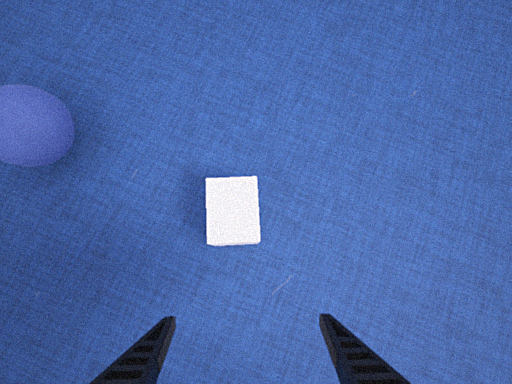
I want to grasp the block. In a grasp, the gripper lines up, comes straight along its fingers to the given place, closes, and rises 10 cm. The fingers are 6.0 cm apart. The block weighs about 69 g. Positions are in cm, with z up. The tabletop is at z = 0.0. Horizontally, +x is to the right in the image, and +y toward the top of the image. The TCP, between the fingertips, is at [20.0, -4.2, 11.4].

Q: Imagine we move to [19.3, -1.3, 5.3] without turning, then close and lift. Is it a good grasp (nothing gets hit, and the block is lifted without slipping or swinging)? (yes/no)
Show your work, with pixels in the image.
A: Open fingertips: [190, 251] and [283, 249]
Their height above the table: 5.3 cm
Way in: clear.
Between the pads: nothing. They close 0.5 cm short of it.
Answer: no
